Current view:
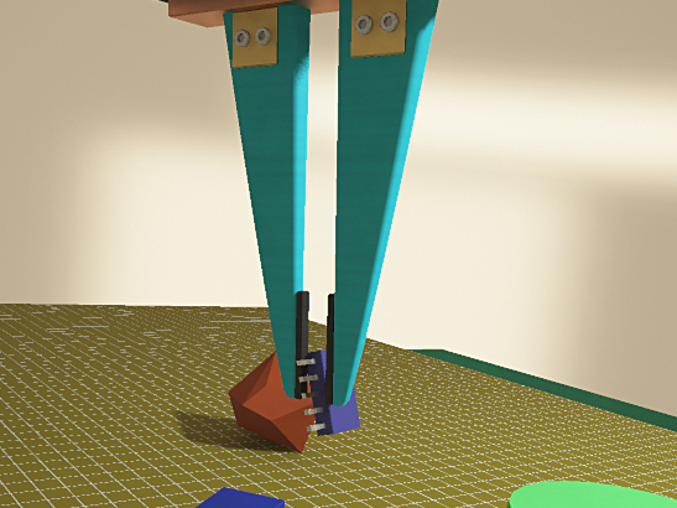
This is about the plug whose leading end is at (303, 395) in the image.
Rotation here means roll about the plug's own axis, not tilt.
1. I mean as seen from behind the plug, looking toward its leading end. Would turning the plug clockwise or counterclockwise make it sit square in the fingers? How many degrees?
counterclockwise, 15.5°

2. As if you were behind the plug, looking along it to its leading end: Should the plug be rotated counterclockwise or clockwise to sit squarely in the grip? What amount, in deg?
counterclockwise, 15.5°
